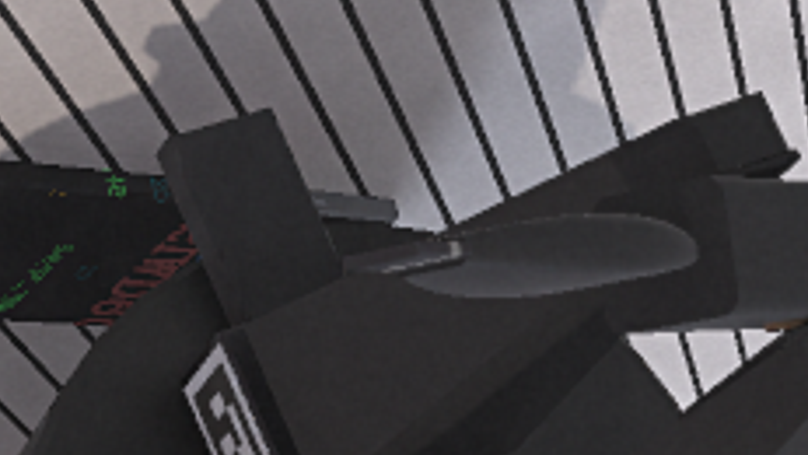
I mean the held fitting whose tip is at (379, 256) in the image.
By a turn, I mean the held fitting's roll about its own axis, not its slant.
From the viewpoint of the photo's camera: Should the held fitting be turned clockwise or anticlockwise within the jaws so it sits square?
Anticlockwise
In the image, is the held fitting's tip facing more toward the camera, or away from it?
Toward
